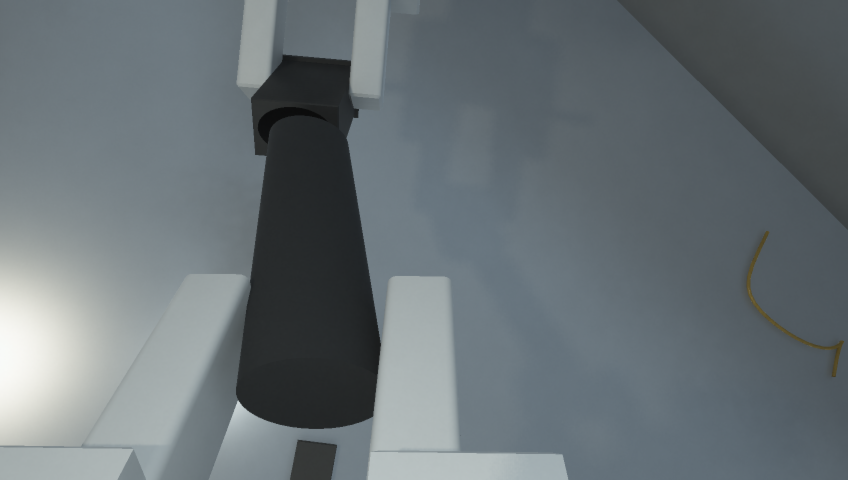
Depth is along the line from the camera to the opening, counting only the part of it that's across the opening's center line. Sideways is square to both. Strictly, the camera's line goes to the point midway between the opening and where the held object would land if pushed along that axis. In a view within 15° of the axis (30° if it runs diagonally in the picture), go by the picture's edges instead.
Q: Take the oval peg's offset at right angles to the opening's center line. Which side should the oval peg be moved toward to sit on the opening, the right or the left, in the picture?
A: left
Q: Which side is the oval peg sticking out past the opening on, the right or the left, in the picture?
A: right
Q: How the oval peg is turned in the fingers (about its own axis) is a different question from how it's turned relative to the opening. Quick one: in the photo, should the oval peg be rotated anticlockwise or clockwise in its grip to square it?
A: It should be rotated anticlockwise in its grip.
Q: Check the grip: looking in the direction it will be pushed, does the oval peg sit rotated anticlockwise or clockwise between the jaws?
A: It sits rotated clockwise between the jaws.
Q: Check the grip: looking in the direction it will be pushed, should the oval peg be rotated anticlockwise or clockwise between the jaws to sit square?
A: It should be rotated anticlockwise between the jaws.
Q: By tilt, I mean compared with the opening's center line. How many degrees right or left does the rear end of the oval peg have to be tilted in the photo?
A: 10° left.
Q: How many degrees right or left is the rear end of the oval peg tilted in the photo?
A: 10° right.
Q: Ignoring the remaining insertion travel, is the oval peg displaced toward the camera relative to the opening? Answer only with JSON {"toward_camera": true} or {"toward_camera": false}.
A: {"toward_camera": true}
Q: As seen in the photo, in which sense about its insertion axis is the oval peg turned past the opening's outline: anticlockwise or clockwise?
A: clockwise
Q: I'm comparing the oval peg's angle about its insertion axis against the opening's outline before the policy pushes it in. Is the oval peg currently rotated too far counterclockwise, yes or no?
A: No.
